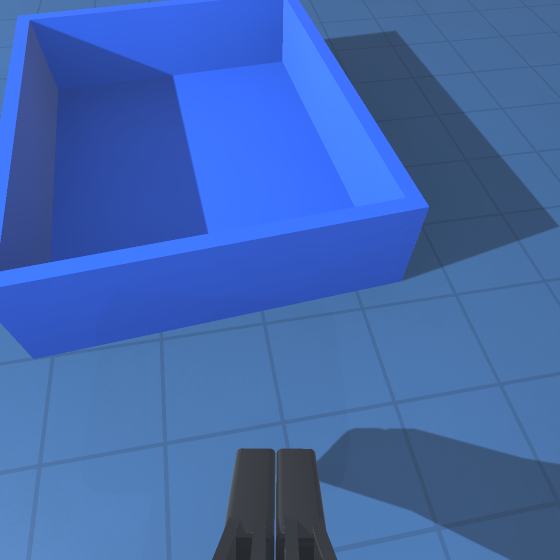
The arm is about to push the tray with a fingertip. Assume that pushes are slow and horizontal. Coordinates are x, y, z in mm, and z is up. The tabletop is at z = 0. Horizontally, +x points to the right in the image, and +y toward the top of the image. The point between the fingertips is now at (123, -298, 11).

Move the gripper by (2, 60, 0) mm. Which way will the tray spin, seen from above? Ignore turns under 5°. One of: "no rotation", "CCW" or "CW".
CCW

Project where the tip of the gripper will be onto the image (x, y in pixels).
(284, 230)

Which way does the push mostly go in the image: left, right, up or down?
up
